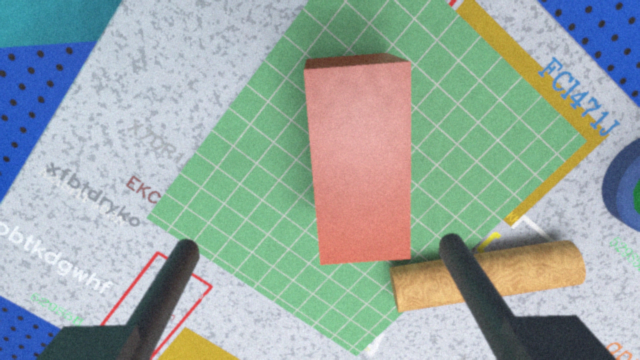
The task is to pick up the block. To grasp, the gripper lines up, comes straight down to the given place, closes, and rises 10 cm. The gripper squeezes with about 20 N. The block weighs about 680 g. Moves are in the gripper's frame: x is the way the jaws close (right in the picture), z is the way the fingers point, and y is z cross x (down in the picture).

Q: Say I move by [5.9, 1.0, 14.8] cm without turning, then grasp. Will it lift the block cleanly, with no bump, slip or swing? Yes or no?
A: No

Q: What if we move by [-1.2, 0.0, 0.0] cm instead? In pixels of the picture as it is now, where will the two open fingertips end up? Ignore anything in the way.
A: [167, 252] and [407, 247]

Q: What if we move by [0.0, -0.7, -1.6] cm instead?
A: [186, 258] and [454, 253]
